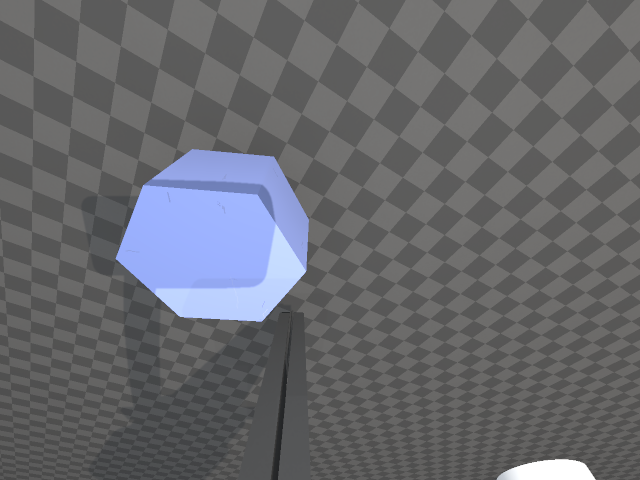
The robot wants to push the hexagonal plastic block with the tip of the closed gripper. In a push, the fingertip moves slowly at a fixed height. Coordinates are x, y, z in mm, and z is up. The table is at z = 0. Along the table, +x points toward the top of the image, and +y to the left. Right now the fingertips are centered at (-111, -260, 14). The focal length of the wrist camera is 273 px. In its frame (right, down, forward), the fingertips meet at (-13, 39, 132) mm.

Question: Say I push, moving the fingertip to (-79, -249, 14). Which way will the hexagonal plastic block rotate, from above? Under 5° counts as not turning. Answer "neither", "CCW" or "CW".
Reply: neither

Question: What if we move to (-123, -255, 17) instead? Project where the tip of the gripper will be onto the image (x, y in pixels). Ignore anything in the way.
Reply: (284, 341)

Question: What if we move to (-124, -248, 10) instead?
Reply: (272, 330)
